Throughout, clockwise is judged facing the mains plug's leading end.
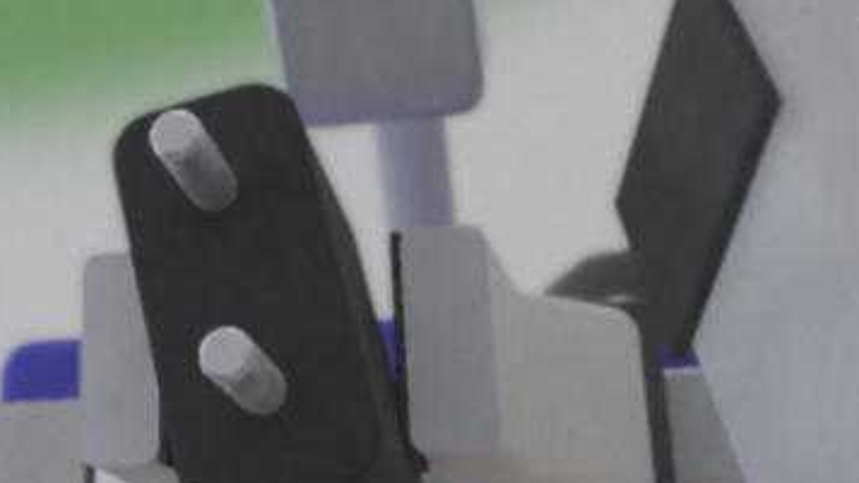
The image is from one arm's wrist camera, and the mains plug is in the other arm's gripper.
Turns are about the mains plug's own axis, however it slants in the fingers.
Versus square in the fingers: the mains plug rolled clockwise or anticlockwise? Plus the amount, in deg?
anticlockwise, 12°
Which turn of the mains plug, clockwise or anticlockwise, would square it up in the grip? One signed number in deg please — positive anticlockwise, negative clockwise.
-12
